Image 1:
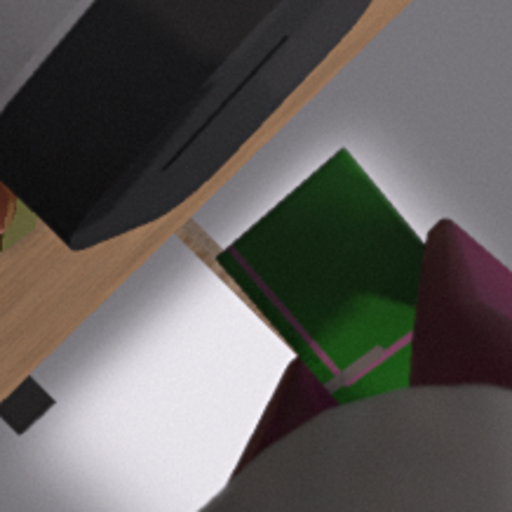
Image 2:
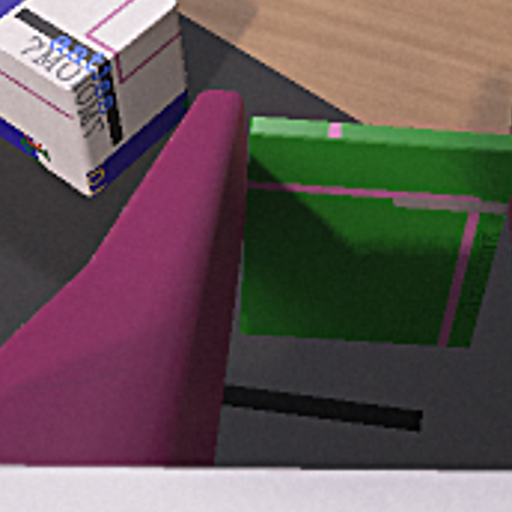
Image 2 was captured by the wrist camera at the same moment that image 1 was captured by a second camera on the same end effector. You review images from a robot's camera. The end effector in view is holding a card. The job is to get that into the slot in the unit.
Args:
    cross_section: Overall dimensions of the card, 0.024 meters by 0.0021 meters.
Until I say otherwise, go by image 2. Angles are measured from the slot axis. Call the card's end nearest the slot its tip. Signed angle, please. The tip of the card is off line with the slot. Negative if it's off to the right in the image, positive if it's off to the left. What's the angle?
5°

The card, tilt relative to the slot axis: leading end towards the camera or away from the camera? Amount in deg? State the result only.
0°

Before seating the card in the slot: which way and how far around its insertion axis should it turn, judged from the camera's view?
clockwise 8°

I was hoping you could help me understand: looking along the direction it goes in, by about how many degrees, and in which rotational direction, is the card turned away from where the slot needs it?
8° counterclockwise

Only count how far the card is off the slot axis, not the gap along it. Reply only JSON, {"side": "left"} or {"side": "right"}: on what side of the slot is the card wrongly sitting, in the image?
{"side": "right"}

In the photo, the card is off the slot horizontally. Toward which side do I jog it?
The left side
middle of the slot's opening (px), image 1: (223, 105)
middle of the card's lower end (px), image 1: (277, 203)
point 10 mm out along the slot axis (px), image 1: (277, 161)
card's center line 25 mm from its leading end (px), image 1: (397, 345)
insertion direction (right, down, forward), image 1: [-0.70, -0.71, -0.05]
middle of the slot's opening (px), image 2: (312, 406)
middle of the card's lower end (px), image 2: (355, 333)
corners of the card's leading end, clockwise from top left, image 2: (240, 317), (468, 331), (469, 349), (239, 335)
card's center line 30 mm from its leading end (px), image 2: (384, 148)
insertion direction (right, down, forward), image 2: [-0.02, 0.71, 0.70]
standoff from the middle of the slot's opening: 14 mm
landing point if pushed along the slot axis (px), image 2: (354, 400)
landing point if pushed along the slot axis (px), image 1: (204, 129)

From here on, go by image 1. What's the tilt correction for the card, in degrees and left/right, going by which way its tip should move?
4° left

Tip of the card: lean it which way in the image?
Left
